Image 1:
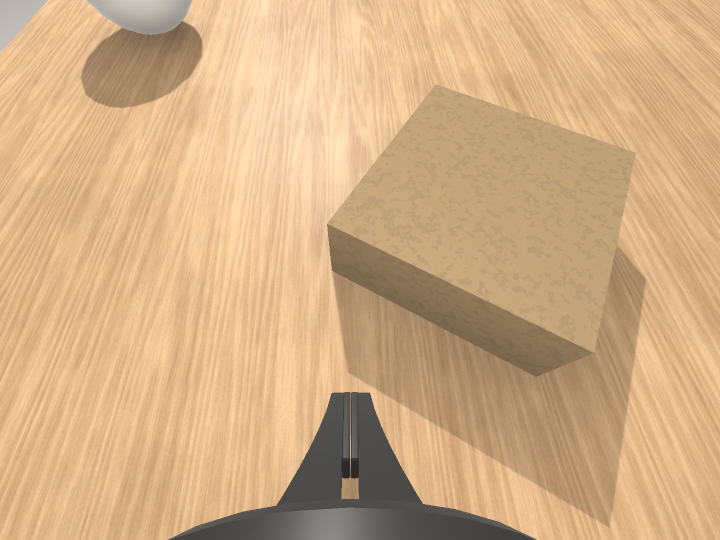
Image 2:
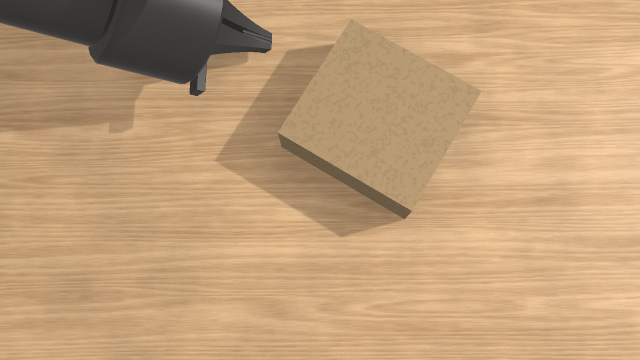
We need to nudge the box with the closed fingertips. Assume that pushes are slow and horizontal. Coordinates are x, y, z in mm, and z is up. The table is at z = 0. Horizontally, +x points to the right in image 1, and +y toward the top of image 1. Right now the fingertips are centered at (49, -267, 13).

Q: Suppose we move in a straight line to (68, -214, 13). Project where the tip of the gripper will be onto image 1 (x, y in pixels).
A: (400, 256)

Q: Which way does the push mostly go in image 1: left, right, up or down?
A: up

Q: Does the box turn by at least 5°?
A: Yes.
